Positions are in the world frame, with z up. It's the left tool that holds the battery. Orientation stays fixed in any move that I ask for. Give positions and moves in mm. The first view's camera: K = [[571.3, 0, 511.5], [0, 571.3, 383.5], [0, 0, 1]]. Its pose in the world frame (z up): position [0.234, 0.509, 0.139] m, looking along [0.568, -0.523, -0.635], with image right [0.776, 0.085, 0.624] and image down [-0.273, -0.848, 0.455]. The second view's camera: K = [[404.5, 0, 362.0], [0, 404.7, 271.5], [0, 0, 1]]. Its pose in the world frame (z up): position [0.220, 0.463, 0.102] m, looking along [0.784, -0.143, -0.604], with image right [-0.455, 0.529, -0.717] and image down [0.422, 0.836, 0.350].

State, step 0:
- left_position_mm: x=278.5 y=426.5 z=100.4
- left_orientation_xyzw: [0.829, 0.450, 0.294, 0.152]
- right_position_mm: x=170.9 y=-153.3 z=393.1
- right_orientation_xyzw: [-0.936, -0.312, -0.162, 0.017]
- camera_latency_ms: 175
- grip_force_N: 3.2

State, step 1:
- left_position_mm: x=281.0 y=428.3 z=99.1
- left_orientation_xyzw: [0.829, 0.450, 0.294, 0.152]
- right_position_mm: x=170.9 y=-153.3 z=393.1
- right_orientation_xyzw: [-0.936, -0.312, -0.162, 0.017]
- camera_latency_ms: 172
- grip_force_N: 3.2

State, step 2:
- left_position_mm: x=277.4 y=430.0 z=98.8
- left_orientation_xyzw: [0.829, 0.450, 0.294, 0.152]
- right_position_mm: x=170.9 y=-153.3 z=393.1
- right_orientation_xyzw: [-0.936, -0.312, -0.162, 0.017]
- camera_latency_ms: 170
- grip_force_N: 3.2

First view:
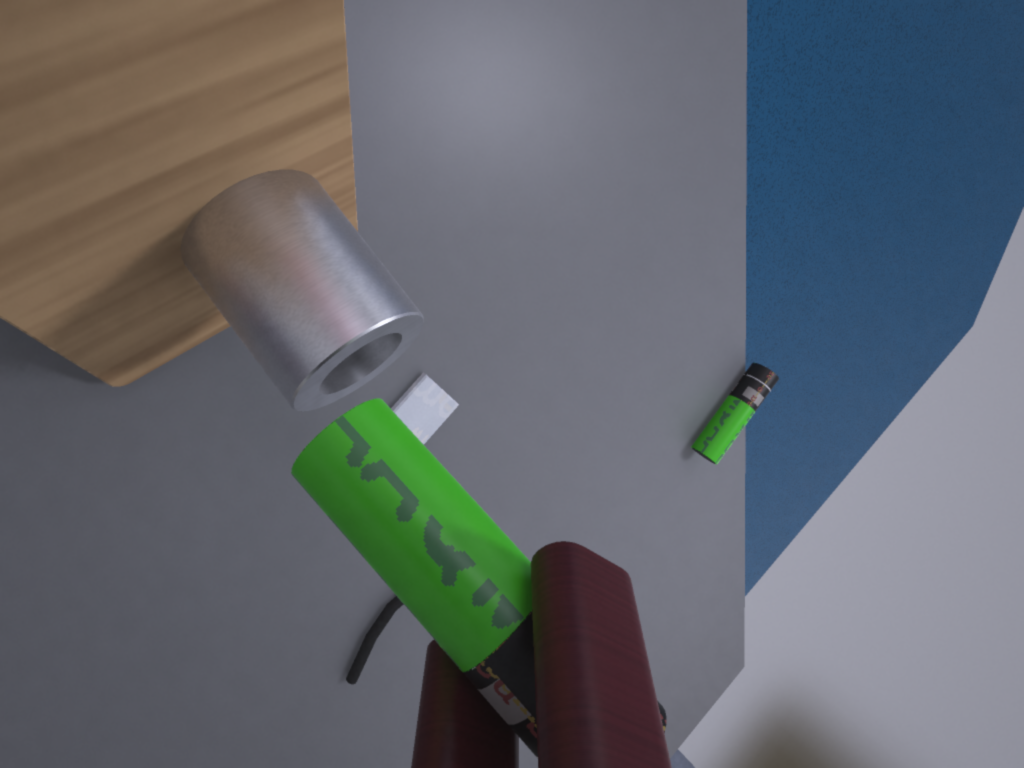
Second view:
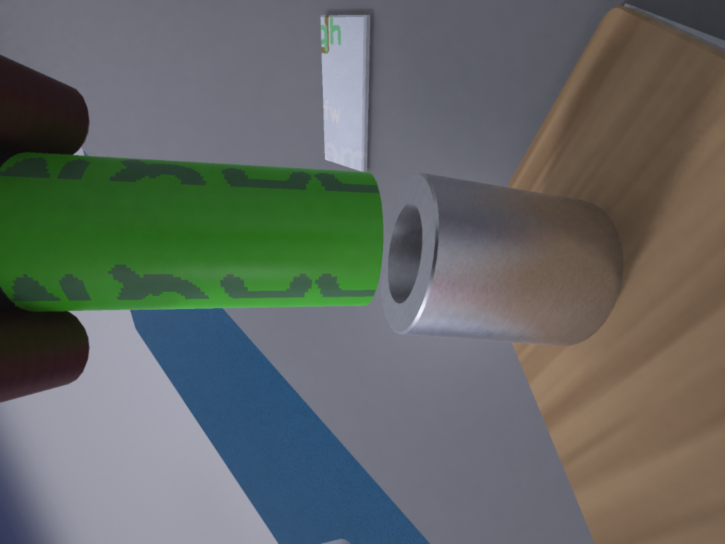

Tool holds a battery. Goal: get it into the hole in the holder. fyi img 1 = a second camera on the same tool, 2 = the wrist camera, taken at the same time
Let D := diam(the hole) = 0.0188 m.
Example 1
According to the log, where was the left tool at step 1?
x=281.0 y=428.3 z=99.1
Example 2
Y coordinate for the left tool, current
430.0
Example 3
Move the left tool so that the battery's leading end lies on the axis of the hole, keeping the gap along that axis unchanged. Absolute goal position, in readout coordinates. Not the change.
x=292.1 y=425.5 z=91.6
